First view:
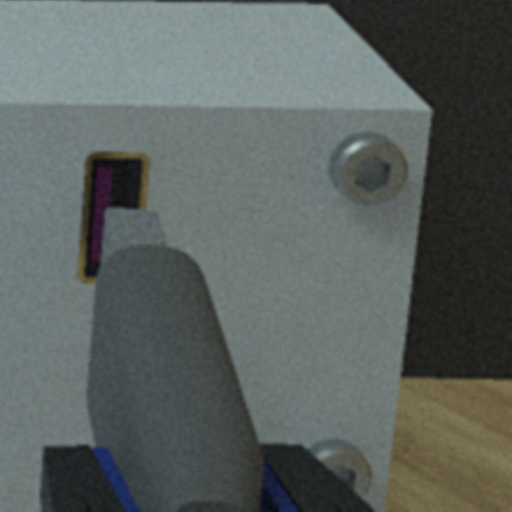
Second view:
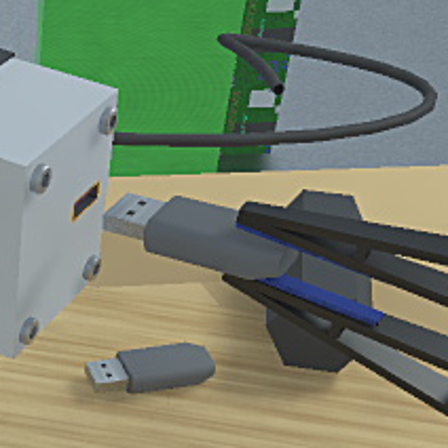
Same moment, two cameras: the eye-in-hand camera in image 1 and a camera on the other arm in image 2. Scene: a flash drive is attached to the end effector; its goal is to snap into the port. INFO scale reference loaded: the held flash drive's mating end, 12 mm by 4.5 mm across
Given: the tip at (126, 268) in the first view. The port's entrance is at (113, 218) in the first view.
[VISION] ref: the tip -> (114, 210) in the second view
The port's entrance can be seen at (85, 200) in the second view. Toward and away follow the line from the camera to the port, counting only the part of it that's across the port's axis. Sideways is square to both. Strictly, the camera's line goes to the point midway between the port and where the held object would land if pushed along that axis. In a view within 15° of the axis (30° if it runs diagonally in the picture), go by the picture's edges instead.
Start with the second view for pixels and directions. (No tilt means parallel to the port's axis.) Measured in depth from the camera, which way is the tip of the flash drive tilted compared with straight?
Away from the camera
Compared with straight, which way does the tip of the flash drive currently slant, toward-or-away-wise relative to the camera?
Away from the camera
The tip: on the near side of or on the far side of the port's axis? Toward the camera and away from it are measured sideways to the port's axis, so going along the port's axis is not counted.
Near side
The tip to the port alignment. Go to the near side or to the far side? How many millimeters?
Far side, 1.2 mm
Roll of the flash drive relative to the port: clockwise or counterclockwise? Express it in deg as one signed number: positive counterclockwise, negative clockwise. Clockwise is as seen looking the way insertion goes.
0
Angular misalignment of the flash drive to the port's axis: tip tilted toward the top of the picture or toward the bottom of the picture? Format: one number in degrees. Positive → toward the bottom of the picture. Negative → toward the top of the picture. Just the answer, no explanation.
4
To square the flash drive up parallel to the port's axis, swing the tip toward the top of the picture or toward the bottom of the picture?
Up
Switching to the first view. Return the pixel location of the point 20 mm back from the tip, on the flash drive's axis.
(157, 391)
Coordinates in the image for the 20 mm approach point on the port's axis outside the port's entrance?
(168, 324)
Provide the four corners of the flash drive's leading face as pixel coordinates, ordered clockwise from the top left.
(105, 206), (157, 209), (146, 330), (95, 326)
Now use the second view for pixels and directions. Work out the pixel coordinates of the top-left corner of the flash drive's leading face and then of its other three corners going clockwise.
(102, 213), (127, 191), (127, 208), (102, 230)
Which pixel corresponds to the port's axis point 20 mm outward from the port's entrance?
(161, 227)
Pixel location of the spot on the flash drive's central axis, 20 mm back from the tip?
(192, 231)
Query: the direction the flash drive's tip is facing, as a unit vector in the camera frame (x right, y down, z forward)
[-0.82, -0.30, 0.50]
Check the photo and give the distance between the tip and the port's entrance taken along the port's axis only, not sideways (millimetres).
8.2 mm
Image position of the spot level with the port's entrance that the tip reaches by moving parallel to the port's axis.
(84, 200)
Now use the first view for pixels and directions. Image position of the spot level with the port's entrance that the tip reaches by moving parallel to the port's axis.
(105, 228)
